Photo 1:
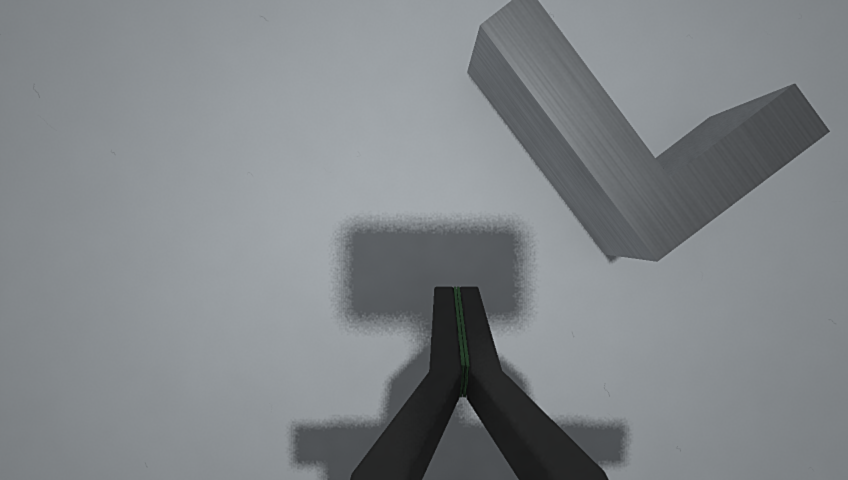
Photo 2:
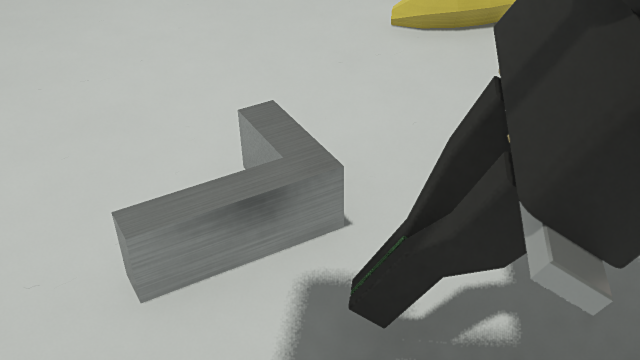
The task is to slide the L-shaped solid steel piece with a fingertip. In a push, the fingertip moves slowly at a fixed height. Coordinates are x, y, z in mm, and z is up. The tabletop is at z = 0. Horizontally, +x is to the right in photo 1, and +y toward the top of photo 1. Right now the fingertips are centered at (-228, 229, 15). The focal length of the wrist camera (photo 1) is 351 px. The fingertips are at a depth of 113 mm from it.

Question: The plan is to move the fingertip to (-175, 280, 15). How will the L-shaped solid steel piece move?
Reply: It slides along with almost no turn.

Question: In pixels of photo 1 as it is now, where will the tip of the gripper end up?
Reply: (622, 142)

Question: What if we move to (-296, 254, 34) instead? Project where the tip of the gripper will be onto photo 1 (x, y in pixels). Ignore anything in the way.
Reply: (203, 222)

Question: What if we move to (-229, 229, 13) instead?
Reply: (449, 301)

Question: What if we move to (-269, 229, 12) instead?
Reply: (329, 300)

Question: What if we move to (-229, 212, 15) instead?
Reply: (451, 356)

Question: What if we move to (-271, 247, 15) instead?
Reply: (318, 245)
